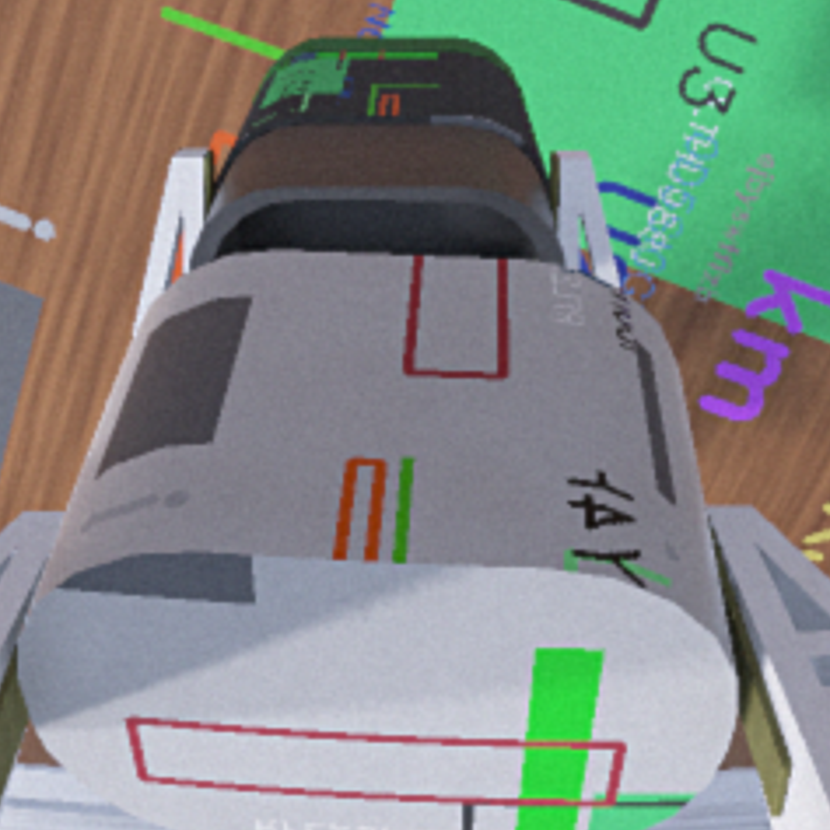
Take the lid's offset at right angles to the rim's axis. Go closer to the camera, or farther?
Farther.
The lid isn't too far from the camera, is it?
No, it isn't.
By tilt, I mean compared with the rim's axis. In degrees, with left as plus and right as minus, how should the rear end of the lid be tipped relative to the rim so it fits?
-2°
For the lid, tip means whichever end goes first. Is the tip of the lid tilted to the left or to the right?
The tip is tilted to the right.
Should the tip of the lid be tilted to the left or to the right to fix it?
The tip should be tilted to the left.
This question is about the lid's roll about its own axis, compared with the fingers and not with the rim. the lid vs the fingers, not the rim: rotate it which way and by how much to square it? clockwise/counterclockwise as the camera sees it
counterclockwise, 2°
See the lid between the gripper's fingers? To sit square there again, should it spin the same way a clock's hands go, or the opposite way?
It should spin the opposite way to a clock's hands, by 2°.
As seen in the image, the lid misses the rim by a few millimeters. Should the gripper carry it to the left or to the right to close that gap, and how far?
To the left, 2.7 mm
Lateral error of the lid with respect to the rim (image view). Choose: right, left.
Right
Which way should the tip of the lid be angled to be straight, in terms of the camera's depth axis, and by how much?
Away from the camera, 10°
